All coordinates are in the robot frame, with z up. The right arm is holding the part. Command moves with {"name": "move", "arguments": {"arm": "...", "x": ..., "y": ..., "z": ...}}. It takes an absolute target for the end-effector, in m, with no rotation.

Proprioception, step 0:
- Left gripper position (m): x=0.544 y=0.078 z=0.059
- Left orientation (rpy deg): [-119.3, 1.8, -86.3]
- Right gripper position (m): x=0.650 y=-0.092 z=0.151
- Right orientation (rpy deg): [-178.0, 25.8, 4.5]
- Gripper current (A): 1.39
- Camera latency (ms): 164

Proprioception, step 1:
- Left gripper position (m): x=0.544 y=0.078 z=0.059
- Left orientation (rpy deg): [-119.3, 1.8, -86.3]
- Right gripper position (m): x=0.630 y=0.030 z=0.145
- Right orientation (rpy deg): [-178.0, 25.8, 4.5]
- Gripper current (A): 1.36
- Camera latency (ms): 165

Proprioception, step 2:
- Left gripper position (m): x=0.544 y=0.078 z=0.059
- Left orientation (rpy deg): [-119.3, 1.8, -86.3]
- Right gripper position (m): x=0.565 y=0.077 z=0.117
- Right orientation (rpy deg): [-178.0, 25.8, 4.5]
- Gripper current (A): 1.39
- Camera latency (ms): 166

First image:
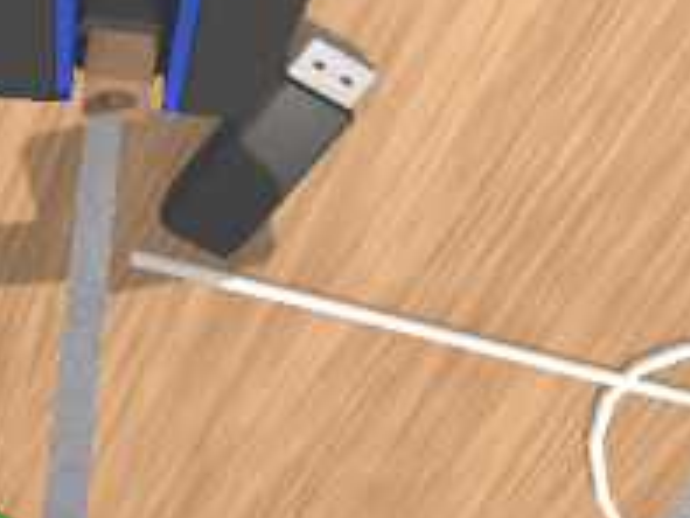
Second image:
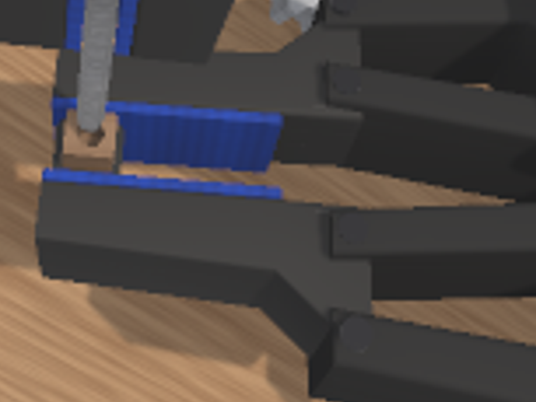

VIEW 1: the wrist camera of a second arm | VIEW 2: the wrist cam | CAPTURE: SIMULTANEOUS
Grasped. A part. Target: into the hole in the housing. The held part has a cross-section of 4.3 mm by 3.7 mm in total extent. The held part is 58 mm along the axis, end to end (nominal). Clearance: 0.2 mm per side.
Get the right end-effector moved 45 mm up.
{"name": "move", "arguments": {"arm": "right", "x": 0.565, "y": 0.077, "z": 0.162}}

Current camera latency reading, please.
166 ms
